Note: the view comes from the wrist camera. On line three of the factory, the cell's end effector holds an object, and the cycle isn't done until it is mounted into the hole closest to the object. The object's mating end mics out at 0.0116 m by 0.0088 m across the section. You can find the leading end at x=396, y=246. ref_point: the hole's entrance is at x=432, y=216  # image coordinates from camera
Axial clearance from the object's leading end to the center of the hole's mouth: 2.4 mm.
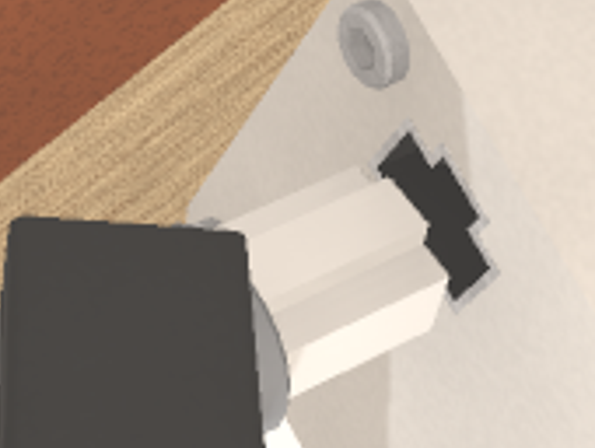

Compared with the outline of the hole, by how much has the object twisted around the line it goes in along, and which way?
Anticlockwise, 17°.
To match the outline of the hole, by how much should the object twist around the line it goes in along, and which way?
Clockwise, 17°.
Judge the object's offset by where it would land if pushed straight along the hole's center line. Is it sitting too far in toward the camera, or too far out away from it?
Too far out away from it
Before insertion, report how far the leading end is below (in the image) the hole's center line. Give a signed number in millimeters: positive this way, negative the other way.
+0.9
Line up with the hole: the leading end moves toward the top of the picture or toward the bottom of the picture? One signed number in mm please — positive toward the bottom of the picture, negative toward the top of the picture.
-0.9
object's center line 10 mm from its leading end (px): x=286, y=297
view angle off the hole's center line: 59°
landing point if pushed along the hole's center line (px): x=422, y=234
